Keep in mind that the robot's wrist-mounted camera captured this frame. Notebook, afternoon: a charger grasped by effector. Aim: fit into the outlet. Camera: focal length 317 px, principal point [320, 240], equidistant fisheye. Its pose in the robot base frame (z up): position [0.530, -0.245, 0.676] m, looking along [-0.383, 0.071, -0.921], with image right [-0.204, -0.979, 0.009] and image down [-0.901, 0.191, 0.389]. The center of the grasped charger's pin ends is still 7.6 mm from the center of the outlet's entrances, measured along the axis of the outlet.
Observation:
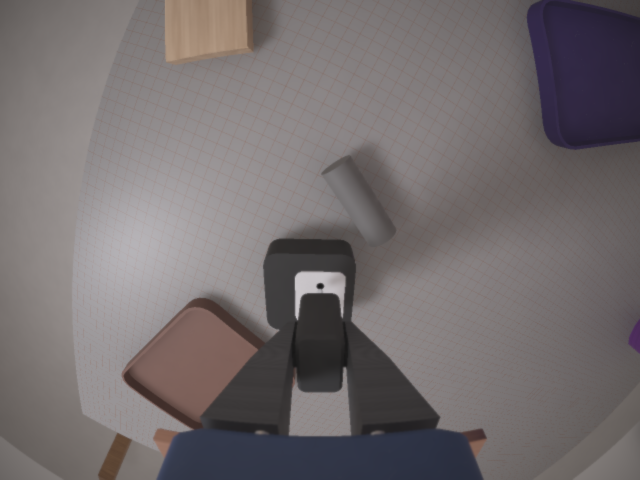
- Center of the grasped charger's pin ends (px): [320, 305]
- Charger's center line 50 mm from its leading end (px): [319, 355]
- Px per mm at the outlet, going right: 1.6
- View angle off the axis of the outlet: 34°
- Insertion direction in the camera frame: [-0.01, -0.39, 0.92]
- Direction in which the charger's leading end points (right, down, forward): [0.00, -0.30, 0.95]
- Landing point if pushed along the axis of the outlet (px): [319, 298]
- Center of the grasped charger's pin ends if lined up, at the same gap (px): [320, 305]
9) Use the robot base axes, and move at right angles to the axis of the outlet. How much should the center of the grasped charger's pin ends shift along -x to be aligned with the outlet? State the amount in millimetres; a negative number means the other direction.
0.0
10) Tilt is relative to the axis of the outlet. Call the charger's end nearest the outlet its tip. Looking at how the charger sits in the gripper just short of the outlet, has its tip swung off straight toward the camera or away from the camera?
Its tip has swung 5° away from the camera.
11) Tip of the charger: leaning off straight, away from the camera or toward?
Away
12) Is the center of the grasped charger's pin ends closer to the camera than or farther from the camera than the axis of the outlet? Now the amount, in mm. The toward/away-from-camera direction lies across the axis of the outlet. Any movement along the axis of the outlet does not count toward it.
0.0 mm
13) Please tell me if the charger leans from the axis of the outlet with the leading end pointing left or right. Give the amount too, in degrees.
0°
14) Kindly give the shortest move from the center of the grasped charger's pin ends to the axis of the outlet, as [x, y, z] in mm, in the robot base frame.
[0.0, 0.0, 0.0]
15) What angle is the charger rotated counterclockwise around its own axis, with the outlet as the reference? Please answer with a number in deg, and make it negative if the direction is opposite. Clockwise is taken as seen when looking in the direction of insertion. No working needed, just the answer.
1
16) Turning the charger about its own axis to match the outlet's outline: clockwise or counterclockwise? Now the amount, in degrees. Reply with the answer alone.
Clockwise, 1°
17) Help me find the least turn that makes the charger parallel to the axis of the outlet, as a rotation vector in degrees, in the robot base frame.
[-1, -5, 0]
